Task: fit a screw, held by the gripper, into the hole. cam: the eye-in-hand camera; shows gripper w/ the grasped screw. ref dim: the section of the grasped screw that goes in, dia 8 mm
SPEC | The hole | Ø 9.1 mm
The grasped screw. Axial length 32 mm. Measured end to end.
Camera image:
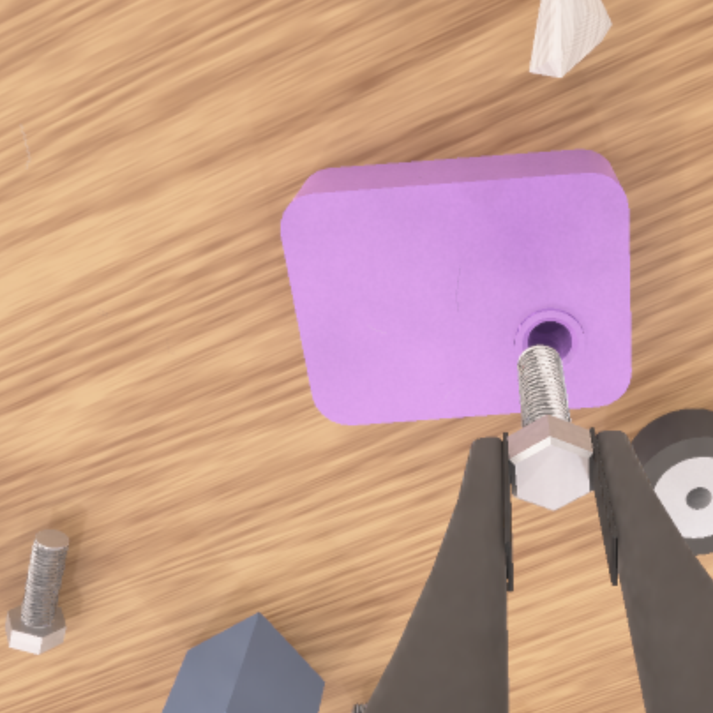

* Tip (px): [539, 363]
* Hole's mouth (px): [550, 344]
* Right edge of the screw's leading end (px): [561, 360]
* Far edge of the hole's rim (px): [552, 365]
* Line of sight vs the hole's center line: 22°
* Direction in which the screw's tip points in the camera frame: [-0.05, -0.63, 0.77]
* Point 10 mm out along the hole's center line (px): [552, 363]
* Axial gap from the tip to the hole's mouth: 27 mm
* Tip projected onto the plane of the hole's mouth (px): [533, 310]
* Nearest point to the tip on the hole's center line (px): [558, 400]
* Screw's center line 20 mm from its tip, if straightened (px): [545, 413]

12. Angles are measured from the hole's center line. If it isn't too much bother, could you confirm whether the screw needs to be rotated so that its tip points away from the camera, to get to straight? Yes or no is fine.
Yes

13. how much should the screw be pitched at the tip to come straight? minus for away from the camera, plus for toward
-9°

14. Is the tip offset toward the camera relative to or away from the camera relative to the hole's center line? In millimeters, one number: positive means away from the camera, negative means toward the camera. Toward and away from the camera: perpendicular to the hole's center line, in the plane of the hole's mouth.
-8
